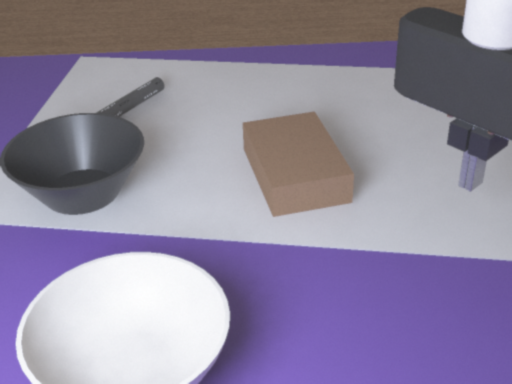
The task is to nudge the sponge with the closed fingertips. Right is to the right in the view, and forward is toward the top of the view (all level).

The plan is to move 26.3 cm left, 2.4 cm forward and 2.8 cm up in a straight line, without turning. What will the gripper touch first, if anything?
Nothing
